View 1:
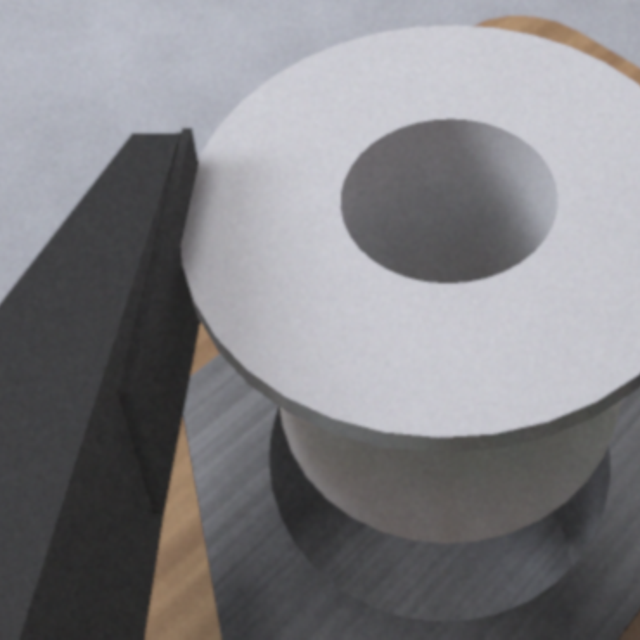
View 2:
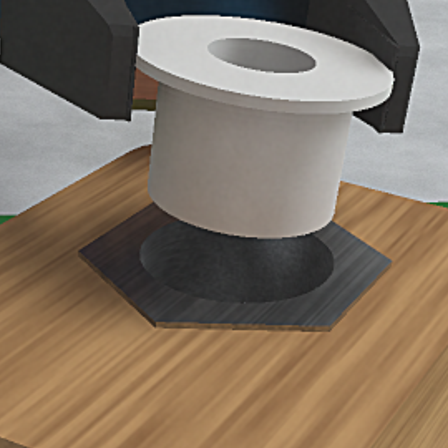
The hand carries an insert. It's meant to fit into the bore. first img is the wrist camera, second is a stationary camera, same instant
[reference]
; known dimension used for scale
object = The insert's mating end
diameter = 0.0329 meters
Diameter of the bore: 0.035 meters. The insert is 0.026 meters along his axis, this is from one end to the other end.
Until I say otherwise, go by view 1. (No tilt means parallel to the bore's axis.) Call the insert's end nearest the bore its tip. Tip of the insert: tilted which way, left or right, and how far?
5° to the right

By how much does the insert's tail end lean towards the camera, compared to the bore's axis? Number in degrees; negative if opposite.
1

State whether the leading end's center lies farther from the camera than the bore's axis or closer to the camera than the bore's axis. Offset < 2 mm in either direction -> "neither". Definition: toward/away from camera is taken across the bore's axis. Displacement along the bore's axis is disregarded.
neither
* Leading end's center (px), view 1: (450, 376)
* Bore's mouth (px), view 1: (441, 445)
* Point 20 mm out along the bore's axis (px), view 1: (457, 324)
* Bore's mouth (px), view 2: (237, 255)
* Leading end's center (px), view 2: (241, 197)
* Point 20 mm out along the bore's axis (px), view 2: (243, 152)
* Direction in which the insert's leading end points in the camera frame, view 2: [-0.16, 0.88, 0.45]
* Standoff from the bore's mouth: 0.0116 m
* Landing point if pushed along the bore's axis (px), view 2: (238, 256)
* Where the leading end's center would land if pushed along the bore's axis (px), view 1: (441, 443)
